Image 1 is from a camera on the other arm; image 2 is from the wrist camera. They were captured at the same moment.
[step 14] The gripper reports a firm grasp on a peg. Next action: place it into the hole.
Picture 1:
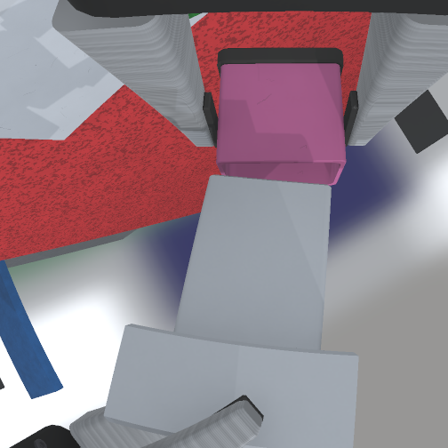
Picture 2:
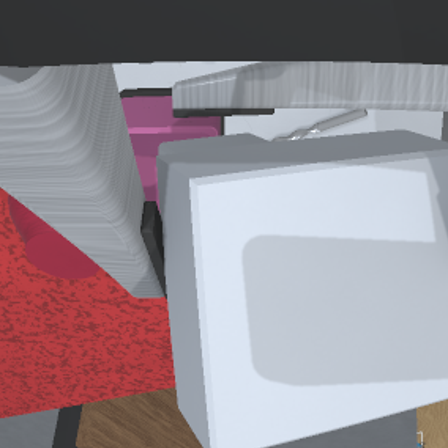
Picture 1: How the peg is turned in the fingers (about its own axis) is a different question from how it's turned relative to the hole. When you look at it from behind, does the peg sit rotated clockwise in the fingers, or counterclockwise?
counterclockwise
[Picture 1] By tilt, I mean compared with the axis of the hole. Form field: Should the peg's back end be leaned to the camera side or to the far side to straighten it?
The back end should be leaned 19° to the far side.
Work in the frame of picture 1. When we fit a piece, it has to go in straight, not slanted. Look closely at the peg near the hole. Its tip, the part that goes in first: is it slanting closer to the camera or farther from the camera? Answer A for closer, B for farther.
B
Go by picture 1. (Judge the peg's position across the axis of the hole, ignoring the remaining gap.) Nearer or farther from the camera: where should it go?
farther
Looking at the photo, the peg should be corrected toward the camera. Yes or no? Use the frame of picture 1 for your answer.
No
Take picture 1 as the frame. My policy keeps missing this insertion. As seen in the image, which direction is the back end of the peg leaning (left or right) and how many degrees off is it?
Left, 7 degrees
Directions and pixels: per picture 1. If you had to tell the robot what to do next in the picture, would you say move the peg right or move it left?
I'd say move it right.
